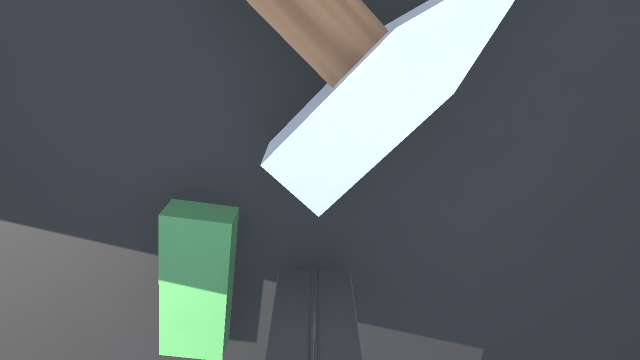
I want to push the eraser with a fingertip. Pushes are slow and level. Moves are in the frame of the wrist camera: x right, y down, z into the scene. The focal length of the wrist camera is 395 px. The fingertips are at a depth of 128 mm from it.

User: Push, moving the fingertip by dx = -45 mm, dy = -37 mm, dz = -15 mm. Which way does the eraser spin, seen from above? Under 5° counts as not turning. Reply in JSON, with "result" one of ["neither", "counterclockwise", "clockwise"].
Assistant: {"result": "counterclockwise"}
